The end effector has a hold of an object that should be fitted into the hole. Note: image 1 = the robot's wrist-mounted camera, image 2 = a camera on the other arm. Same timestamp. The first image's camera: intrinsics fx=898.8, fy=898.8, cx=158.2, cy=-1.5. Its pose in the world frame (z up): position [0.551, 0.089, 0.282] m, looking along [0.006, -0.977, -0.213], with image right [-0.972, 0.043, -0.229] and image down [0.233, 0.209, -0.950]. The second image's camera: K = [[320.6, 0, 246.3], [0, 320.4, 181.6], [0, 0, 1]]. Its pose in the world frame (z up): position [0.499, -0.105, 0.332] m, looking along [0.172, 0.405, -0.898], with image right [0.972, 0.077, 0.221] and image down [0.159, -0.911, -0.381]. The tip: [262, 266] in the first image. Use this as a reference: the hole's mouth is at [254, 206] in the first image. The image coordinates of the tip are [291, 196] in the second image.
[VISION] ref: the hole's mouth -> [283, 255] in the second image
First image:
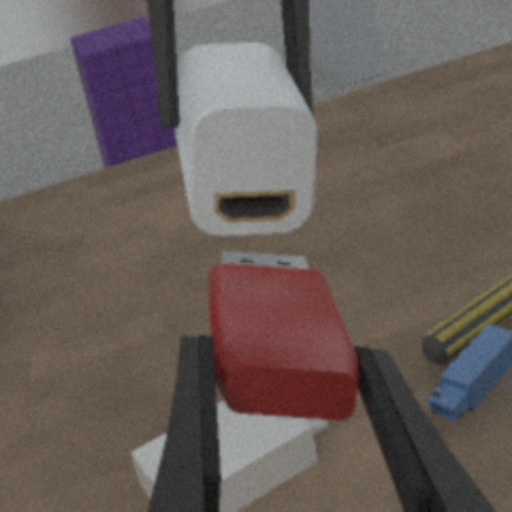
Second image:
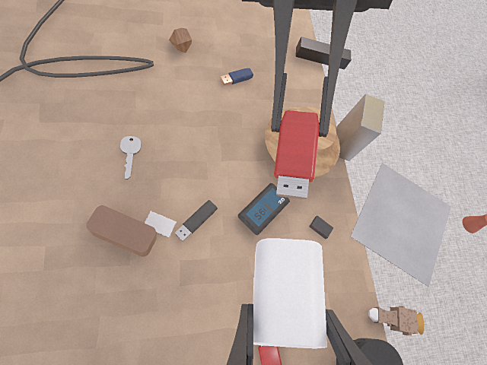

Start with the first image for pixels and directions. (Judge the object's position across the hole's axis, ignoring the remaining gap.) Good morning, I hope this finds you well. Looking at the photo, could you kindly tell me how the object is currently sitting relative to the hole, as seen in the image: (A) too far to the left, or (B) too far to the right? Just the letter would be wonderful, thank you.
A

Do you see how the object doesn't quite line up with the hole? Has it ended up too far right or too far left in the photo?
It's ended up too far left.

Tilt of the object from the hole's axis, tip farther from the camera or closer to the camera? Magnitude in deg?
13.4° farther

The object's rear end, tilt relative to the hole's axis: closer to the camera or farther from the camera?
closer

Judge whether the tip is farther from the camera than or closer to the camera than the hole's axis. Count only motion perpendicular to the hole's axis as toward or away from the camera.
closer

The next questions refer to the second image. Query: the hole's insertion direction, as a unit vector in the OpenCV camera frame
[-0.06, 0.88, -0.48]

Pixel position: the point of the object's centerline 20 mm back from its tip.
[296, 156]

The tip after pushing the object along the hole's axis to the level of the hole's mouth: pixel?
[291, 253]

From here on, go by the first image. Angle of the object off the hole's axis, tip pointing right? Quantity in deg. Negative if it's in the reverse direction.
+1.4

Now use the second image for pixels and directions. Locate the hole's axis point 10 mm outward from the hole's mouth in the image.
[283, 232]

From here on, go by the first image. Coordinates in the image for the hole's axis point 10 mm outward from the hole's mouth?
[263, 233]

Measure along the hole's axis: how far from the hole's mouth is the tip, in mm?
26.3 mm

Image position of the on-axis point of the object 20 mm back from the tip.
[273, 315]

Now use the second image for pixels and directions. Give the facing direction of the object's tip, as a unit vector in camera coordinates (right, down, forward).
[-0.15, 0.95, -0.27]

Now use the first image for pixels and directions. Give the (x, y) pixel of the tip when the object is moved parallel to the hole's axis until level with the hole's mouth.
[239, 190]
